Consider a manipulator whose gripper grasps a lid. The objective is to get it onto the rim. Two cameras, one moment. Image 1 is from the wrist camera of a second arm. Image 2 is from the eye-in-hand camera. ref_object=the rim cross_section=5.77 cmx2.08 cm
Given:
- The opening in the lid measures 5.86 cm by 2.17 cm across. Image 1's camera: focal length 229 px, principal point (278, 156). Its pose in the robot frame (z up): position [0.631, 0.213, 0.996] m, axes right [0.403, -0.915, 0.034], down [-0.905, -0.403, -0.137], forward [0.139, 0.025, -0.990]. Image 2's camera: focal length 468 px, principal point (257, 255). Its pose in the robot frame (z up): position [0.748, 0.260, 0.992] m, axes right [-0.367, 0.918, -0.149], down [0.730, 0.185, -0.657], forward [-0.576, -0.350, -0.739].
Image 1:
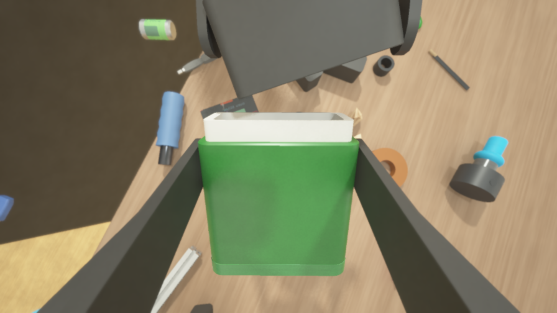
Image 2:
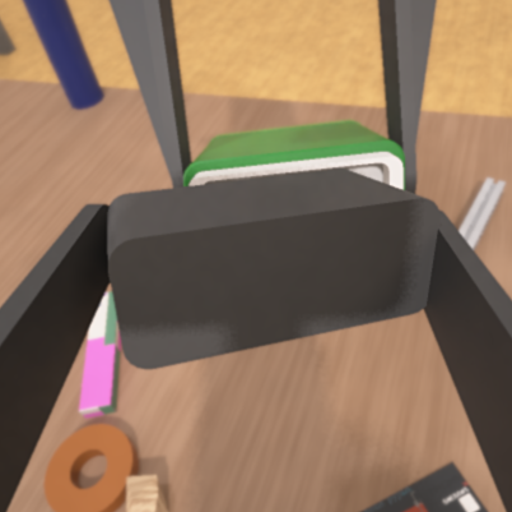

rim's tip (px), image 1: (278, 116)
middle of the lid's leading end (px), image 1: (314, 73)
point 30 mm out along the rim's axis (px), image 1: (278, 35)
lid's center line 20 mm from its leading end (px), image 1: (299, 18)
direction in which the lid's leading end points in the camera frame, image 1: [0.31, 0.90, 0.29]
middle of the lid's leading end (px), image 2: (242, 229)
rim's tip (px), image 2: (296, 205)
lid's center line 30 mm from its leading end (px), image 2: (284, 274)
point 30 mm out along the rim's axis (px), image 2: (304, 241)
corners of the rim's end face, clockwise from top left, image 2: (186, 178), (402, 155), (402, 230), (198, 250)
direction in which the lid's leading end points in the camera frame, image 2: [-0.29, -0.33, 0.90]
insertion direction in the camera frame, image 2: [0.02, -0.36, 0.93]
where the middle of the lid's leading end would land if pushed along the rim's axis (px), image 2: (245, 210)
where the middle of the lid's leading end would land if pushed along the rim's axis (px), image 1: (312, 116)
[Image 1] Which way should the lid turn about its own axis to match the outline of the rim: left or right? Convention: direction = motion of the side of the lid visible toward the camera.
right
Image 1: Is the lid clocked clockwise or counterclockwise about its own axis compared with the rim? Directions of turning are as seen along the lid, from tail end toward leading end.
clockwise
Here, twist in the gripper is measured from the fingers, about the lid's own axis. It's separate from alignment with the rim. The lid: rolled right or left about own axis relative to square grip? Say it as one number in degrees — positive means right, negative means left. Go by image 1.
4
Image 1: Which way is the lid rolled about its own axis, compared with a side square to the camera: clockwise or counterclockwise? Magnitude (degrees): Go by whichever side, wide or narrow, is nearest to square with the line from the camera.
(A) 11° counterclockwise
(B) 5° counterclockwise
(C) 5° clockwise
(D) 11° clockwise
B
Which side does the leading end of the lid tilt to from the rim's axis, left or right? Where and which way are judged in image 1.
right
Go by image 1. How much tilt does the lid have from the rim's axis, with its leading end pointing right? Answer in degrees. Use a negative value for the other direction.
18
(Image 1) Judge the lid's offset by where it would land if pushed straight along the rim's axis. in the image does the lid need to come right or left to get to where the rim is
left
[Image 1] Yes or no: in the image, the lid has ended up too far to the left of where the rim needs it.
No
